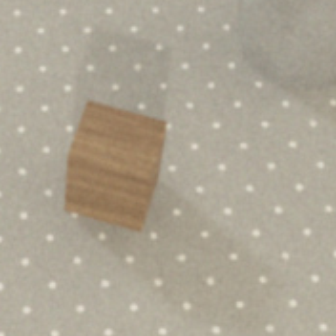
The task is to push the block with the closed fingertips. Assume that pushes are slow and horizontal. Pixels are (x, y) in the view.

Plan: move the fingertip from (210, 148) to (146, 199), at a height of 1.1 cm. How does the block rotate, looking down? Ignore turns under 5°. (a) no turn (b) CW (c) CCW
b
